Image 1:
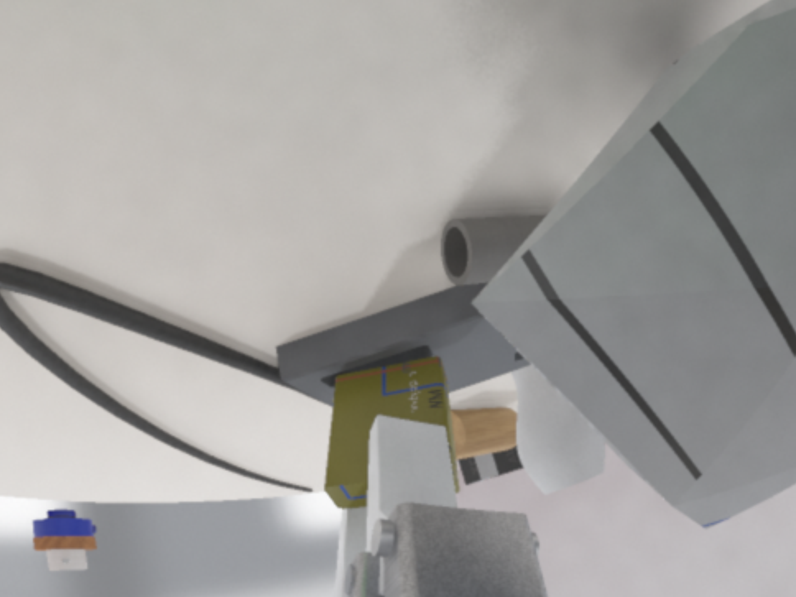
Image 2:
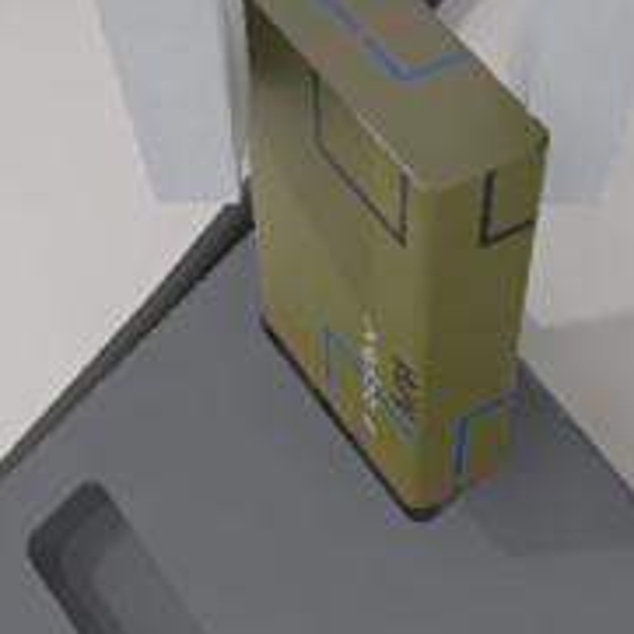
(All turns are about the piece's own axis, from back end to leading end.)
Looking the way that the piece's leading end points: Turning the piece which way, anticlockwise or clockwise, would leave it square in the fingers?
Clockwise
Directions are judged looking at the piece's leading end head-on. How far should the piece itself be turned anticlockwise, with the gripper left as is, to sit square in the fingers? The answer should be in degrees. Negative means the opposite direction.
+32
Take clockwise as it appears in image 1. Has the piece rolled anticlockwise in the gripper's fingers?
Yes
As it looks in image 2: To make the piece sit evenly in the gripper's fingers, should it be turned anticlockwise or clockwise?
Clockwise
